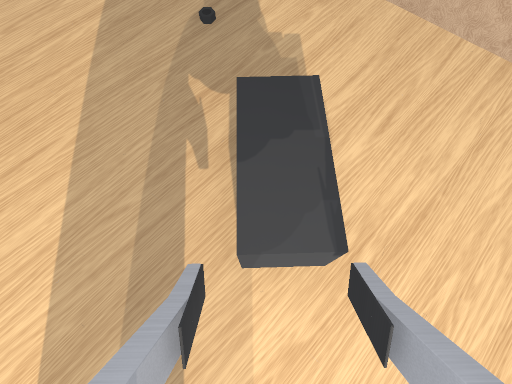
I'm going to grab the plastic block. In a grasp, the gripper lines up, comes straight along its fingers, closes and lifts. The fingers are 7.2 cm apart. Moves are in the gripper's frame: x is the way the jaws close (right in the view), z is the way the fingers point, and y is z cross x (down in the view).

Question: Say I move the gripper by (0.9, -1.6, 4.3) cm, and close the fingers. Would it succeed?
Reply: Yes.

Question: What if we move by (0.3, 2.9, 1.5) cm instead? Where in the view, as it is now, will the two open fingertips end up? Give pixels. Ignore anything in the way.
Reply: (217, 308) and (340, 307)

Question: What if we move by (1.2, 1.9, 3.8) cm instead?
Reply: (235, 270) and (344, 270)

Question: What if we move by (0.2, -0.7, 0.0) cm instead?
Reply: (207, 268) and (353, 267)

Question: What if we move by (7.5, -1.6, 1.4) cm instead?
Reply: (349, 237) and (484, 237)

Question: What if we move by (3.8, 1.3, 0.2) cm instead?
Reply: (279, 299) and (418, 299)

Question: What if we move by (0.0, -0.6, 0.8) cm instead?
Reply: (206, 261) and (345, 260)

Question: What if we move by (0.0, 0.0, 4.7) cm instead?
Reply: (217, 237) and (325, 237)

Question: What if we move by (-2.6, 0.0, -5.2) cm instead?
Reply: (88, 383) and (322, 382)
